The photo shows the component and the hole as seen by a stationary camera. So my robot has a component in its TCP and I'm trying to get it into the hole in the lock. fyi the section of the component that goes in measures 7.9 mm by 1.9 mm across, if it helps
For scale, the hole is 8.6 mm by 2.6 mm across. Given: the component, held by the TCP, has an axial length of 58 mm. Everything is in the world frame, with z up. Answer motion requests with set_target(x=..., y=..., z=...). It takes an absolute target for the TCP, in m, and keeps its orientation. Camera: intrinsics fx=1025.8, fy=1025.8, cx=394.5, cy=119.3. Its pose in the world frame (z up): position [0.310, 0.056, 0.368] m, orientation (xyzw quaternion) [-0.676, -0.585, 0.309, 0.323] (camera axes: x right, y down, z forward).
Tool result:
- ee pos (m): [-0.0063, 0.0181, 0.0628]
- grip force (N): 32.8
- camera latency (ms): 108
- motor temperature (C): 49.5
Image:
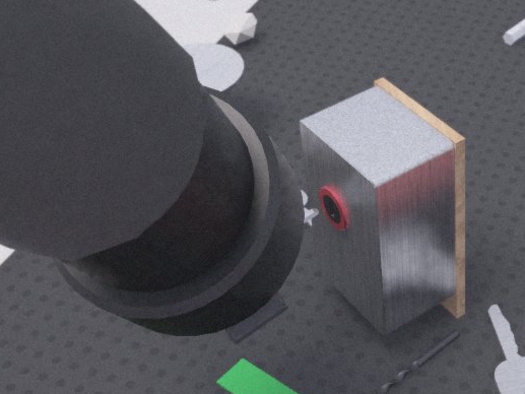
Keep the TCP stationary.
set_target(x=-0.0063, y=0.0181, z=0.0628)

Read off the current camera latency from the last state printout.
108 ms

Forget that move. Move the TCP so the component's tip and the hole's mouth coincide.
set_target(x=-0.0064, y=0.0244, z=0.0629)
